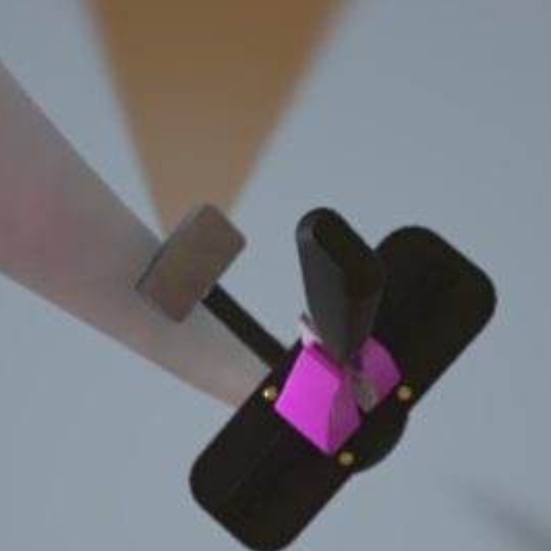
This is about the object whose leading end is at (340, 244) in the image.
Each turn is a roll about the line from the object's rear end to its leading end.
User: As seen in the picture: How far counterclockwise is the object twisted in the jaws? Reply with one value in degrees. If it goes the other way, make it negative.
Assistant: -6.9

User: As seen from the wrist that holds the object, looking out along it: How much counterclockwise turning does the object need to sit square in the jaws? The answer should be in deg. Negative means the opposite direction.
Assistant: -6.9

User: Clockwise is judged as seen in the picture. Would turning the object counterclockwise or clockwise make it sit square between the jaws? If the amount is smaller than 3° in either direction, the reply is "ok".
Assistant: Counterclockwise

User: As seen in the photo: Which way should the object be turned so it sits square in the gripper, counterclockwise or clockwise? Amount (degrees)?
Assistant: Counterclockwise, 6.9°
